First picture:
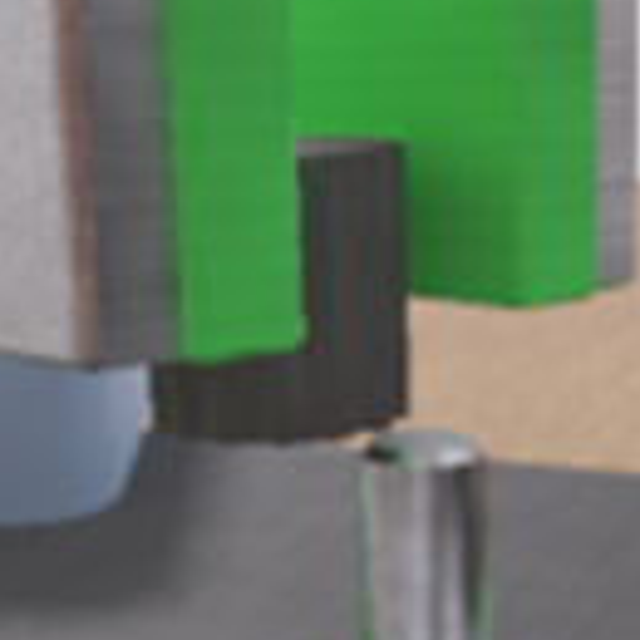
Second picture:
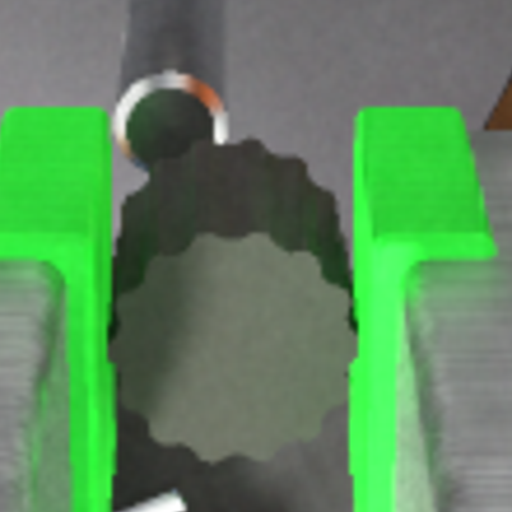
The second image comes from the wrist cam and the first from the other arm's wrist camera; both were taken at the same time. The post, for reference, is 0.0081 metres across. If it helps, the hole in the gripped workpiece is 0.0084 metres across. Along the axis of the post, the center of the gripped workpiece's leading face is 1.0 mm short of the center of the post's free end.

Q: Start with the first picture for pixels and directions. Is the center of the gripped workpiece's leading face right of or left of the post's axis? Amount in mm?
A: 9 mm left
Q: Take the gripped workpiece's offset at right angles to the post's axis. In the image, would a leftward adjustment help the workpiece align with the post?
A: No
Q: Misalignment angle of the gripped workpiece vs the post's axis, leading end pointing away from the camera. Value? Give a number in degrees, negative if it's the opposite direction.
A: +1
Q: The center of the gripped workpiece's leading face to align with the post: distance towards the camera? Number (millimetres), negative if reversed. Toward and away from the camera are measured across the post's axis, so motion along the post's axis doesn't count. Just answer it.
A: +4
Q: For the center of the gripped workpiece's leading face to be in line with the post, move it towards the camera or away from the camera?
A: towards
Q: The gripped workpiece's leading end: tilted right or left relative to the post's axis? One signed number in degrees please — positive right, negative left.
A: 0
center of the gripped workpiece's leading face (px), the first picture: (280, 416)
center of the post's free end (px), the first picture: (421, 439)
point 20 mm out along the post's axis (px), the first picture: (414, 108)
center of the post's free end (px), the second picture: (170, 129)
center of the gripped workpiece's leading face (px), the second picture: (229, 244)
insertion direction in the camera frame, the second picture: [0.00, -0.30, 0.95]
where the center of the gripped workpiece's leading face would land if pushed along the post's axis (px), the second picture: (229, 239)
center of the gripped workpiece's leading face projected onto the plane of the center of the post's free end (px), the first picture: (281, 431)
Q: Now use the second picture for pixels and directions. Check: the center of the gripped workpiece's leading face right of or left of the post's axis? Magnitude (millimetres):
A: 4 mm right
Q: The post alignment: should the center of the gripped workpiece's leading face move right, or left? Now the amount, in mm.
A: 4 mm left
